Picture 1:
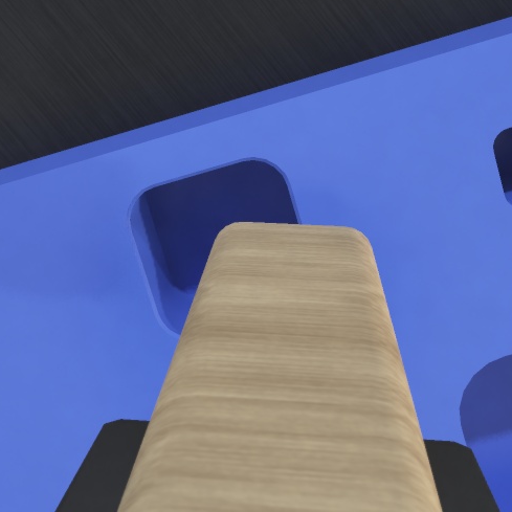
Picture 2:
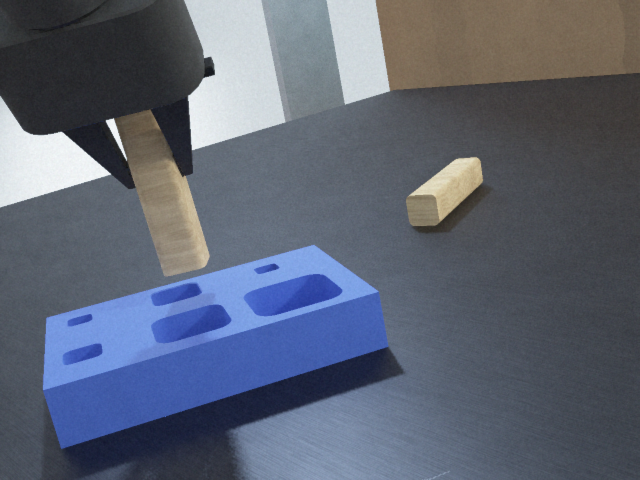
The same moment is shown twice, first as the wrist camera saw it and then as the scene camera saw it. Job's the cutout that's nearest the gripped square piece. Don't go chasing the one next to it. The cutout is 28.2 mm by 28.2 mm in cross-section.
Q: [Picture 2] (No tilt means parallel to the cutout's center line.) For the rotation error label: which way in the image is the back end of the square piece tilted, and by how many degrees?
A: Left, 3°

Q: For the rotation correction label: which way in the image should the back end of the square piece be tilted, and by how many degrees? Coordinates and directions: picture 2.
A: Right, 3°

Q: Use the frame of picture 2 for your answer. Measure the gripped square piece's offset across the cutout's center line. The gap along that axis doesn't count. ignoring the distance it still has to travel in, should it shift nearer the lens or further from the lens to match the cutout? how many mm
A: further from the lens, 5.9 mm

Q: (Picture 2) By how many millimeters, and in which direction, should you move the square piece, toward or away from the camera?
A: 5.9 mm away from the camera

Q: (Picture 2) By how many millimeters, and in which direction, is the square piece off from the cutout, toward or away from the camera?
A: 5.9 mm toward the camera

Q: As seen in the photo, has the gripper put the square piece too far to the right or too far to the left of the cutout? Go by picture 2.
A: It has put it too far to the right.
